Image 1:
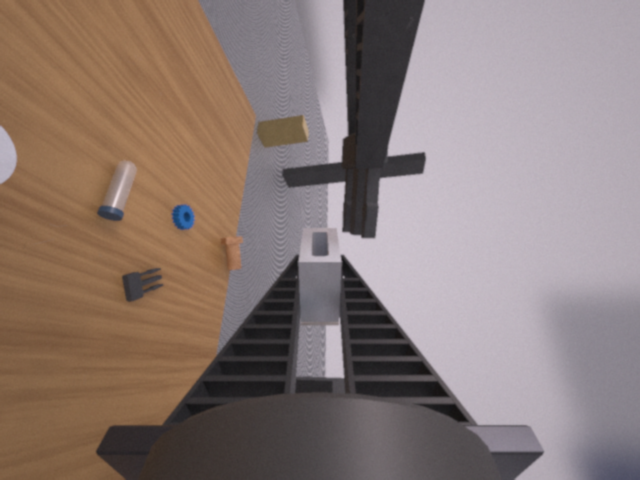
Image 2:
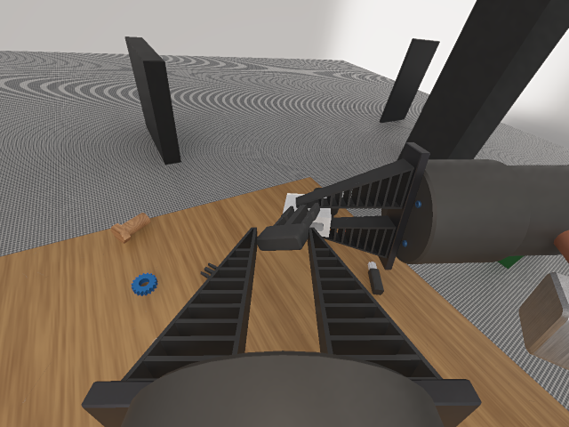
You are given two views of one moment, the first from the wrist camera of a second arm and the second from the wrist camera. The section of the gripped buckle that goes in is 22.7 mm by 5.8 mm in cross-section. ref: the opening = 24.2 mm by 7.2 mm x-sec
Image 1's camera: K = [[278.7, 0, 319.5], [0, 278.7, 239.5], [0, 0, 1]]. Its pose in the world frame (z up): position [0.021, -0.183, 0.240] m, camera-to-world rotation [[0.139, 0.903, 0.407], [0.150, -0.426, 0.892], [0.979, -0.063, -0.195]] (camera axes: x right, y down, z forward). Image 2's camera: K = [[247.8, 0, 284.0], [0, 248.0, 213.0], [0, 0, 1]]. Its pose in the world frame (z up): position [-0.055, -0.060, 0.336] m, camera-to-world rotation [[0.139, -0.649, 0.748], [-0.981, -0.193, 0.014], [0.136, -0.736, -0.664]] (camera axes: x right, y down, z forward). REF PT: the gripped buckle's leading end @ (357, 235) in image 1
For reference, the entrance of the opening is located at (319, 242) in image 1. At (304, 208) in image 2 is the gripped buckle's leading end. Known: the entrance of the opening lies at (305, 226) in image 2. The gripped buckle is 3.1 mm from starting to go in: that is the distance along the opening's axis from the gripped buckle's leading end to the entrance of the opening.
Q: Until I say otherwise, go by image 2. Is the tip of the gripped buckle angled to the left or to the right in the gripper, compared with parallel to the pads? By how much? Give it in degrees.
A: right, 24 degrees

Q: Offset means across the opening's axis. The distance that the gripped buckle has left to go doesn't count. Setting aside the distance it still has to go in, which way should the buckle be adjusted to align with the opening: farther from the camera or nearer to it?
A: Farther

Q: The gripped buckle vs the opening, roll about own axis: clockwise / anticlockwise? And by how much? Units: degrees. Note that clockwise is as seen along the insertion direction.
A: anticlockwise, 20 degrees

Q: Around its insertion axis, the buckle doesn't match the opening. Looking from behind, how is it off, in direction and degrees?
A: Counter-clockwise by 20°

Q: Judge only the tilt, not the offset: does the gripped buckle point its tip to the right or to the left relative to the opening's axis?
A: right

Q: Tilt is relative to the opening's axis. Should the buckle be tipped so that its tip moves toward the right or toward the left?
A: Its tip should move toward the left.

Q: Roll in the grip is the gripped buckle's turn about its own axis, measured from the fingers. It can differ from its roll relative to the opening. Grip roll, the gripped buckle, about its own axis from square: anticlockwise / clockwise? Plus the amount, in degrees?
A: anticlockwise, 19 degrees

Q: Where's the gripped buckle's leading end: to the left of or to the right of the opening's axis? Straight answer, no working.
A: left

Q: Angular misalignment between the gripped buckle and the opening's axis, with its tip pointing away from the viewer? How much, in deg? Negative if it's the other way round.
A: 2
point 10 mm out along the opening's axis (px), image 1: (319, 221)
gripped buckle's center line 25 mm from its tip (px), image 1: (361, 176)
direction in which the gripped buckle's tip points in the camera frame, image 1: [-0.04, 0.99, 0.15]
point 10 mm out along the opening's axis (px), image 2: (305, 234)
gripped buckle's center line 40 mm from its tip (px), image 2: (279, 241)
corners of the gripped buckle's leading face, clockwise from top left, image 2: (289, 206), (318, 202), (320, 210), (292, 213)
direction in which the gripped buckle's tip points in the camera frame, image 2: [0.40, -0.46, 0.79]
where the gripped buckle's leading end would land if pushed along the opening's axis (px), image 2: (305, 205)
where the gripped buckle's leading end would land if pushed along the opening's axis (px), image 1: (357, 241)
